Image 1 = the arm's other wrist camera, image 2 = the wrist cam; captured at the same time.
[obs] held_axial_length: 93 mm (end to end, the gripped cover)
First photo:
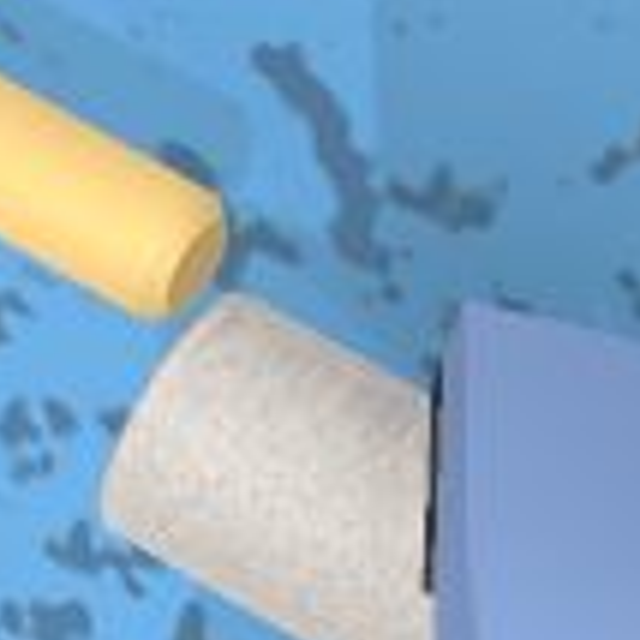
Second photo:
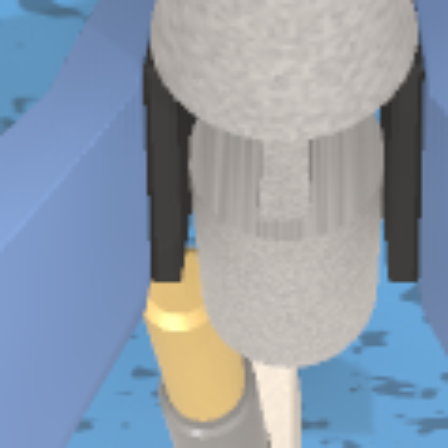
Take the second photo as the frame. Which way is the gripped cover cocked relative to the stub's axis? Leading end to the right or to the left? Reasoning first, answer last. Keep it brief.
Leading end at (289, 283)
30 mm back along its center line: (285, 83)
If it were straight, that would be at (264, 102)
The difference has a component of 24.7 px to the right
At about 13.37 px/mm, that's 24.7 / 13.37 = 1.8 mm
Its tail end leans asin(1.8 / 30) = 3° that way, so its leading end points to the left
=> left

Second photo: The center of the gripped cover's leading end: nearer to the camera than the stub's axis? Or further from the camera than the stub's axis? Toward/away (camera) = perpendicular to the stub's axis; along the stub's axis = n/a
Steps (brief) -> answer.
The second photo: leading end at (289, 283), stub at (180, 282)
The first photo: leading end at (172, 407), stub at (197, 267)
Let g be the gap along the axis, d the offset away from the second photo's camera, and s the offset to the right in the second photo
s ≈ 9.5 mm
In the second photo it looks -2.9 mm out along the axis: 0.44 g + 0.89 d - 0.07 s = -2.9
In the first photo it looks 2.7 mm out along the axis: 0.94 g + 0.19 d + 0.27 s = 2.7
Solving: g = 0.7 mm, d = -2.9 mm
=> nearer

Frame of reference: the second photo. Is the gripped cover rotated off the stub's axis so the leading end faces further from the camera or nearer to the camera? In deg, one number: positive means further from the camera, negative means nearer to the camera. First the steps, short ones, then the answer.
If it were straight, the gripped cover would be seen about 25° from end-on
It's seen about 28° from end-on
Its tail end leans 28 - 25 = 3° further from the camera, so its leading end points nearer to the camera
=> -3
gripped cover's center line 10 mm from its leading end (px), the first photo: (321, 492)
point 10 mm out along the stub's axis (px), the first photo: (350, 353)
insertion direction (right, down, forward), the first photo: [-0.86, -0.49, 0.17]
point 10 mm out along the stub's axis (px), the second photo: (166, 230)
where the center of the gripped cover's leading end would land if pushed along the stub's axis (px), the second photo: (290, 286)
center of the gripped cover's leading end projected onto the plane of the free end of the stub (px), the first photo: (163, 402)

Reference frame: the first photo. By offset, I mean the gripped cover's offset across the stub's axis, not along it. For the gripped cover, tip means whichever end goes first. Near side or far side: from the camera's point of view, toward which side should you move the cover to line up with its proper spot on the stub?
Near side

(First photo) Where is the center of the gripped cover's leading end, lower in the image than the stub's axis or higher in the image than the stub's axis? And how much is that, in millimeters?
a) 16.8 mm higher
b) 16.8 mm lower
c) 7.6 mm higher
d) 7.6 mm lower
d

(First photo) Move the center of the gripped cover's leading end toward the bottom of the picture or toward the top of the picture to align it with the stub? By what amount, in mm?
7.6 mm up
